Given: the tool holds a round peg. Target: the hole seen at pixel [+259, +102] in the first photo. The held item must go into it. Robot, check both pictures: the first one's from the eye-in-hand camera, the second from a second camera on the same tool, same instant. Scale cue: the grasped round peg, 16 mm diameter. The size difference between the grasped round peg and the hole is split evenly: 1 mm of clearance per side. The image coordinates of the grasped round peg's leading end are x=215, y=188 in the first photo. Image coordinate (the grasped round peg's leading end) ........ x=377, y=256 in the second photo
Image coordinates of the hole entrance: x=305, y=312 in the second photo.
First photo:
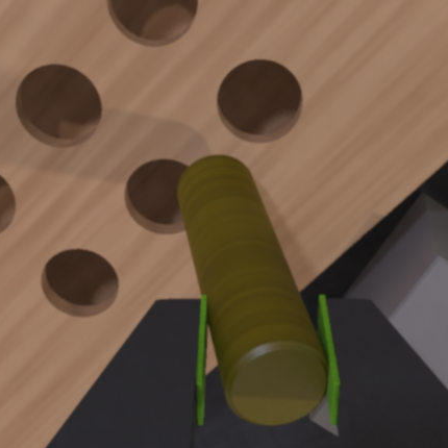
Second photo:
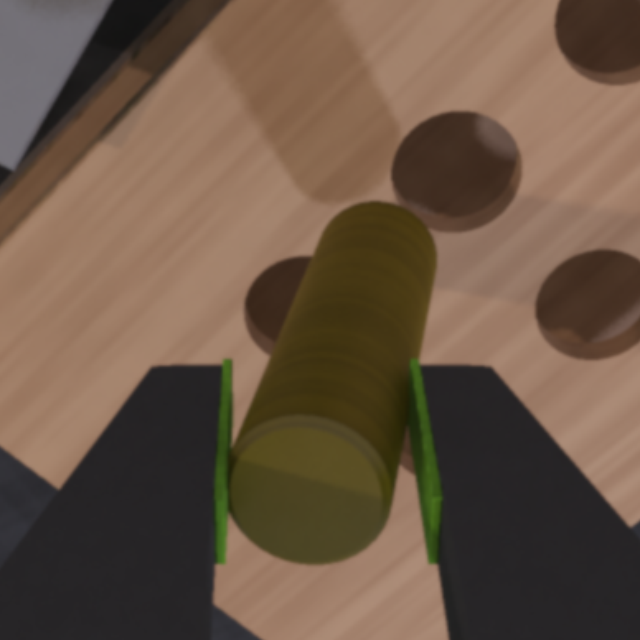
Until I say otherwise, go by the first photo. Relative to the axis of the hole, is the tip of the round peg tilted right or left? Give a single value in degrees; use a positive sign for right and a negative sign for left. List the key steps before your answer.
Tip at x=215, y=188
50 mm back along its center line: x=260, y=329
If it were straight, that would be at x=208, y=310
The difference has a component of 51.7 px right
At about 6.3 px/mm, that's 51.7 / 6.3 = 8.2 mm
Its back end leans asin(8.2 / 50) = 9° that way, so its tip points left
Final answer: -9
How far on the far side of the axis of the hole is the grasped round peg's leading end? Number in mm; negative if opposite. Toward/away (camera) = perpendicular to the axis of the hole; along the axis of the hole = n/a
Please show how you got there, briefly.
The first photo: tip at x=215, y=188, hole at x=259, y=102
The second photo: tip at x=377, y=256, hole at x=305, y=312
Let g be the gap along the axis, d the offset away from the first photo's camera, and s the offset to the right in the first photo
s ≈ -9.3 mm
In the first photo it looks 16.6 mm out along the axis: 0.3 g + 0.95 d + 0.08 s = 16.6
In the second photo it looks -7.1 mm out along the axis: 0.46 g - 0.89 d - 0.03 s = -7.1
Solving: g = 12.0 mm, d = 14.5 mm
Final answer: 14.5
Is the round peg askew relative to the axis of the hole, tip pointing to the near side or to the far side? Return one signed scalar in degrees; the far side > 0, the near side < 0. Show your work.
Tip at x=215, y=188
50 mm back along its center line: x=260, y=329
If it were straight, that would be at x=208, y=310
The difference has a component of 22.0 px to the far side
At about 5.42 px/mm, that's 22.0 / 5.42 = 4.1 mm
Its back end leans asin(4.1 / 50) = 5° that way, so its tip points to the near side
Final answer: -5
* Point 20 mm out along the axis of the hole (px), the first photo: x=262, y=133
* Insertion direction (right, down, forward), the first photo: [0.00, -0.48, 0.88]
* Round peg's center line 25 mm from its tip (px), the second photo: x=355, y=329
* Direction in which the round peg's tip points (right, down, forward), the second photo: [0.16, -0.40, 0.90]
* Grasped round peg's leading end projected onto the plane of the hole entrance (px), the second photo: x=372, y=220
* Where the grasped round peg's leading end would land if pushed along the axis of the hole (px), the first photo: x=216, y=167
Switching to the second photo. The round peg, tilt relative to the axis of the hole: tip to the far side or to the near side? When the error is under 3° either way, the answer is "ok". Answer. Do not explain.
Far side
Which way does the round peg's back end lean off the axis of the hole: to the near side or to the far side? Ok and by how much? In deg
6° to the near side
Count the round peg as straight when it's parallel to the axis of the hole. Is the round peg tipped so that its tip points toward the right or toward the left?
Its tip points toward the right.
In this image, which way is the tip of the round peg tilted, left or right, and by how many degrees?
Right, 9 degrees
